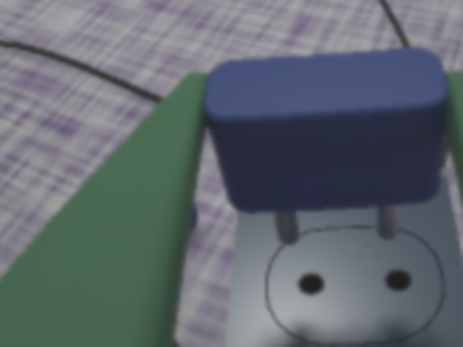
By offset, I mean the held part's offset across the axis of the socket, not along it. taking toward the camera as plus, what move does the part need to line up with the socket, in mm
-1.8 mm
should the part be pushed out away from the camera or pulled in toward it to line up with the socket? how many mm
pushed out away from the camera, 1.8 mm
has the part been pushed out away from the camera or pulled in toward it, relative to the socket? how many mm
pulled in toward the camera, 1.8 mm
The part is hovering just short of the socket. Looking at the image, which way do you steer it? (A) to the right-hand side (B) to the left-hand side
A
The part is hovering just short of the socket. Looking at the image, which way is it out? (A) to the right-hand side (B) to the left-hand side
B
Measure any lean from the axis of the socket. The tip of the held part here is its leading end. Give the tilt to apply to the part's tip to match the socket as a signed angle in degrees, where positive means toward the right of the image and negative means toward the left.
-3°
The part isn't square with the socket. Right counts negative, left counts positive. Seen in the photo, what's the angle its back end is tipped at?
3°
